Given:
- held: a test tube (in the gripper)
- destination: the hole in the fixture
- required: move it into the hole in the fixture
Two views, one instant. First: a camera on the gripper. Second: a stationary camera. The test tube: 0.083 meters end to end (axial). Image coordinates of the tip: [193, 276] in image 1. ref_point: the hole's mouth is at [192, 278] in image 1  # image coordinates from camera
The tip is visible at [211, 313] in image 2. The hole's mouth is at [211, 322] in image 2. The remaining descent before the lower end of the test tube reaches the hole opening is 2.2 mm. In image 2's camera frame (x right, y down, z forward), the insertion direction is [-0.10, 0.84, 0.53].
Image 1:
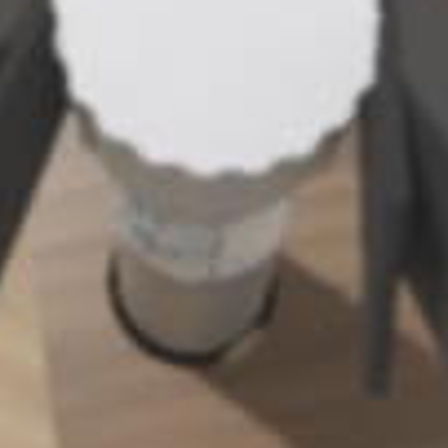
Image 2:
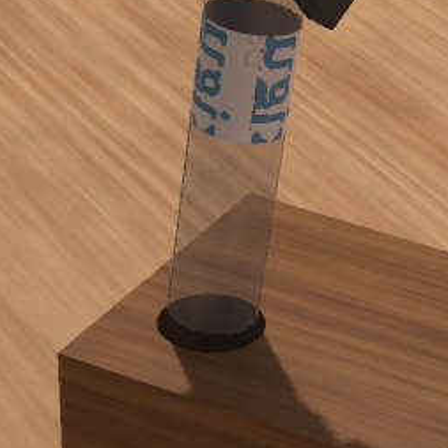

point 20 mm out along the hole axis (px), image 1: [185, 256]
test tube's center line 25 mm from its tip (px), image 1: [198, 225]
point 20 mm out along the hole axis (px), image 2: [212, 233]
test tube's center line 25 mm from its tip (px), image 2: [227, 199]
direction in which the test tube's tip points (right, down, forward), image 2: [-0.19, 0.85, 0.49]
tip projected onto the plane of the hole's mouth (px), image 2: [211, 323]
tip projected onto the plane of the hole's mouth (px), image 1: [193, 278]

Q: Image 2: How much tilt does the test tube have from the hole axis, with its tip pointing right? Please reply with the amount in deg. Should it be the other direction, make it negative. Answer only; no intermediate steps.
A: -6

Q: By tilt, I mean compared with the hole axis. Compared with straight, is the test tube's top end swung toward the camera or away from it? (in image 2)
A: The top end is swung away from the camera.

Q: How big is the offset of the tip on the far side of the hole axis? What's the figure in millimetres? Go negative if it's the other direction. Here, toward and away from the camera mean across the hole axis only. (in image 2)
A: -0.2

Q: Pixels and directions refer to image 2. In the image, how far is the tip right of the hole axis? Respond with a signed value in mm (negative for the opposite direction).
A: 0.1
